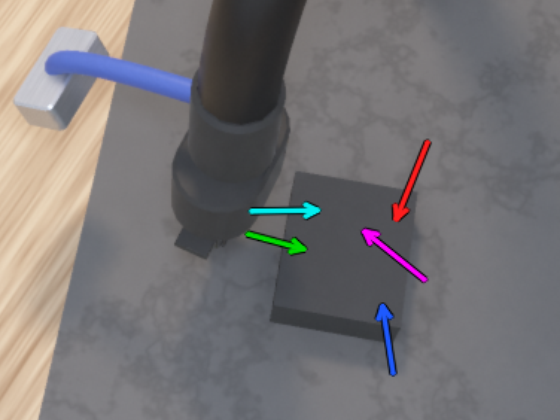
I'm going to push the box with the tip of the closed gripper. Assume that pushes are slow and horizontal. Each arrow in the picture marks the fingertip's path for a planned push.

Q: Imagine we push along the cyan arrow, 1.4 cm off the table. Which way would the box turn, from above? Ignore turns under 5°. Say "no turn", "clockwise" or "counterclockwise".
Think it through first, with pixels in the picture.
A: The push goes from (251, 211) to (317, 210).
In the picture, it goes mostly right.
The center of mass is at (343, 256).
The push's line passes above the center of mass.
Pushing right, above the center of mass, turns it clockwise.
Answer: clockwise
